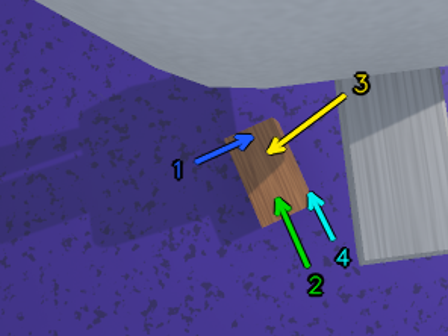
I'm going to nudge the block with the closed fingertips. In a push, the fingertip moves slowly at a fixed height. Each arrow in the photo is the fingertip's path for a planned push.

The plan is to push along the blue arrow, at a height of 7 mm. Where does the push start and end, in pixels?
From [196, 161] to [250, 137]

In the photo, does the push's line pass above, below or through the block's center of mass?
Above it

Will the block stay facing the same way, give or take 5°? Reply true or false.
false
